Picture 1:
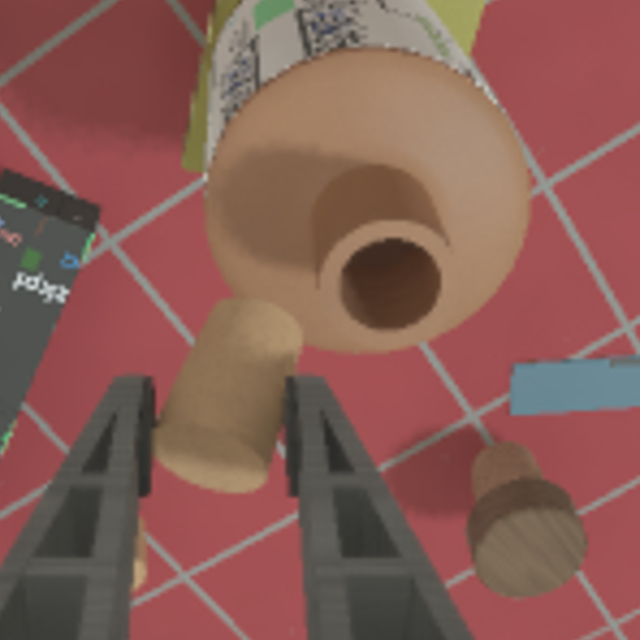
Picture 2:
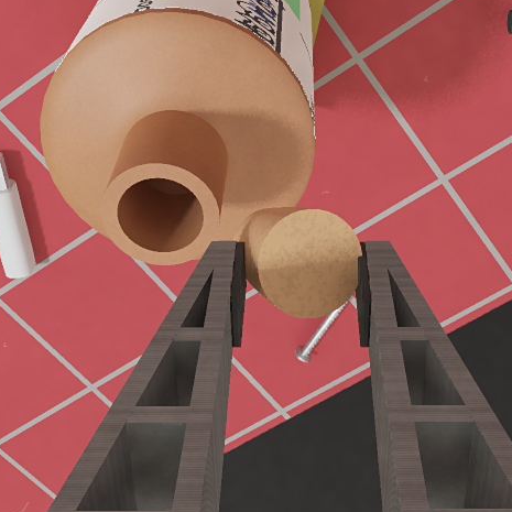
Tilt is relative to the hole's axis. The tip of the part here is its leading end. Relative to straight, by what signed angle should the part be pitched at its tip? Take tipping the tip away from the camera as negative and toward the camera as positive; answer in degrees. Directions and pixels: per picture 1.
-22°
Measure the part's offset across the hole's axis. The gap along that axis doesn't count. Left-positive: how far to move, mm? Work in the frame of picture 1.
-22 mm
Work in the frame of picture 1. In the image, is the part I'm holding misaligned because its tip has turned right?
Yes
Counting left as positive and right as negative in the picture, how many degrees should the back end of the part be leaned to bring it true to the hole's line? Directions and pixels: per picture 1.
-22°
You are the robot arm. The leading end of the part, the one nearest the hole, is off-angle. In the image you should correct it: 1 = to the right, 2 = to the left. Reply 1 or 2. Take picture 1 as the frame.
2
